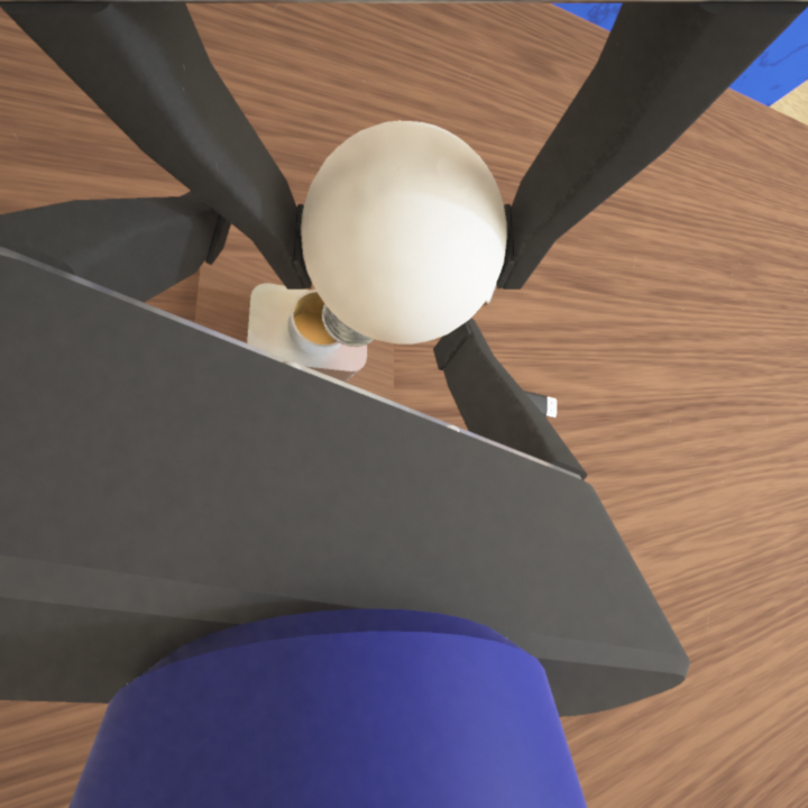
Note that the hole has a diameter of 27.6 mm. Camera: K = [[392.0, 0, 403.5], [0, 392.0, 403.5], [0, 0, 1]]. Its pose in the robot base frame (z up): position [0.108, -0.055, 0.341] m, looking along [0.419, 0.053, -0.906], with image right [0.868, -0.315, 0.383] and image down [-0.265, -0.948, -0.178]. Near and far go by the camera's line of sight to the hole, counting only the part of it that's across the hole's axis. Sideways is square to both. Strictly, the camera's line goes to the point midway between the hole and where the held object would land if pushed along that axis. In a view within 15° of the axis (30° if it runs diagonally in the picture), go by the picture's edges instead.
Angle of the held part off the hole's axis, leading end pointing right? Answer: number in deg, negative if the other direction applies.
0

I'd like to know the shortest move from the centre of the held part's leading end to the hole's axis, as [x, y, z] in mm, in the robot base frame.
[-3.1, 12.8, 0.0]

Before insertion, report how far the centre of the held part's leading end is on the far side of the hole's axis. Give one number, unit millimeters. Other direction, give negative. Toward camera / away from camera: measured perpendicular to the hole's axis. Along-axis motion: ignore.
-6.7

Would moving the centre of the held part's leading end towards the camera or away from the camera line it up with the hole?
Away

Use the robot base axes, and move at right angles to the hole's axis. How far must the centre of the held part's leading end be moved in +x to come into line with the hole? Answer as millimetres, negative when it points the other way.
-3.1

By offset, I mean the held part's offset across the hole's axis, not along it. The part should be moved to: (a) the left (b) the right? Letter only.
a

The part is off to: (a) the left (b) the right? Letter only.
b

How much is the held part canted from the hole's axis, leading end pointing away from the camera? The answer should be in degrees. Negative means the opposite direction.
0

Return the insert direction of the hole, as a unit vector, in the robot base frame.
[0.00, 0.00, -1.00]
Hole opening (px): (322, 318)
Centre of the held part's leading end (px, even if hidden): (350, 319)
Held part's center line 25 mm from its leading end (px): (368, 294)
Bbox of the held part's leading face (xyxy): [323, 293, 376, 345]
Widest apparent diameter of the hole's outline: 58 px
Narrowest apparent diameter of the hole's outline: 50 px
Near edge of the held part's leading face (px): (338, 341)
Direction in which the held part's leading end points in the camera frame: [-0.38, 0.18, 0.91]
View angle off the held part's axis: 27°
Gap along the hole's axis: 28.7 mm
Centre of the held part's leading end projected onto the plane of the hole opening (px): (335, 341)
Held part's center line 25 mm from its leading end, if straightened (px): (368, 294)
